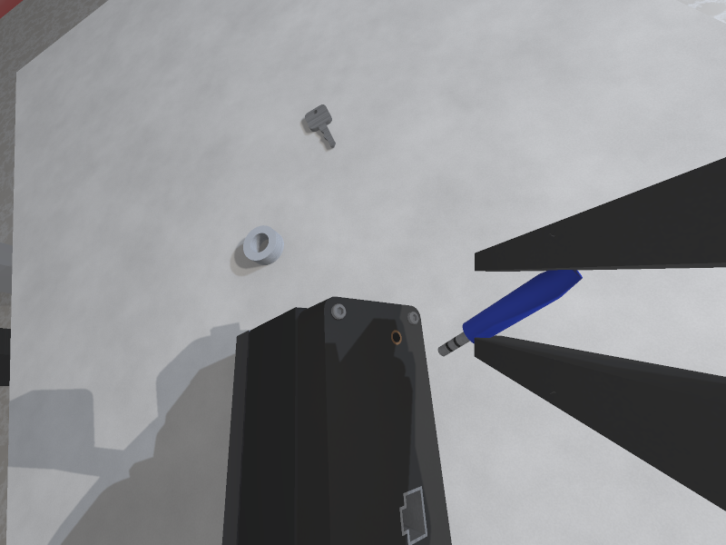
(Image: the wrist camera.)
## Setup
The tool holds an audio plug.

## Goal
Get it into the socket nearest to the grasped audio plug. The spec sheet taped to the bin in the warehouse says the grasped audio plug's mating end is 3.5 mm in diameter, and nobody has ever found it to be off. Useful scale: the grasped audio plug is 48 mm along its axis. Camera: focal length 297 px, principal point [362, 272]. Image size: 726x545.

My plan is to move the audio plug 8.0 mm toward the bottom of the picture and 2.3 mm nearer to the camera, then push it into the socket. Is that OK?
Not yet. That move goes the wrong way. Tilt the audio plug's tail end 18 degrees toward the bottom of the picture and 2 degrees nearer to the camera, pivoting on its leading end. Move the audio plug 8.0 mm toward the top of the picture and 2.3 mm nearer to the camera. Then slide it straight in.
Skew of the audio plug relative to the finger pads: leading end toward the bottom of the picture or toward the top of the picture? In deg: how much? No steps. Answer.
Down, 36 degrees
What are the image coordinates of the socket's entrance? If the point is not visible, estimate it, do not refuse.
[396, 337]
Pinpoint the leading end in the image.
[440, 352]
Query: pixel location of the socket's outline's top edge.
[395, 332]
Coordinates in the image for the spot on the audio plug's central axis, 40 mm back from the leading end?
[545, 288]
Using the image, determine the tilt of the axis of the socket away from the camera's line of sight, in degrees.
44 degrees
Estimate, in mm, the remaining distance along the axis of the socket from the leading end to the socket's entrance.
17.8 mm
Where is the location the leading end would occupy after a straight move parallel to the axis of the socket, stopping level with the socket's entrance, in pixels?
[404, 357]
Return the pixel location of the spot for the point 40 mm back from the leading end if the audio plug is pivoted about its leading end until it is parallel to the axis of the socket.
[568, 334]
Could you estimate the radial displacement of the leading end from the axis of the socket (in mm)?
8.3 mm
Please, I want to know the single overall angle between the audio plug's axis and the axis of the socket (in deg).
18 degrees
